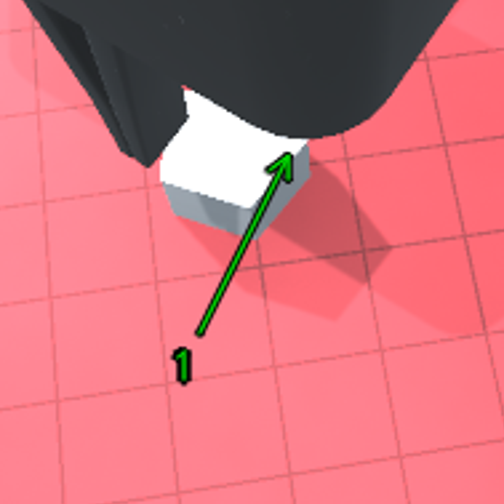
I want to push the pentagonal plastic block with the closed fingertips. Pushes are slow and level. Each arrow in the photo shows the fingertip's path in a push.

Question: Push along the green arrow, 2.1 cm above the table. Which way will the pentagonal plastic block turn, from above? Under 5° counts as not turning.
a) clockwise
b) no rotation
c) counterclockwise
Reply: c
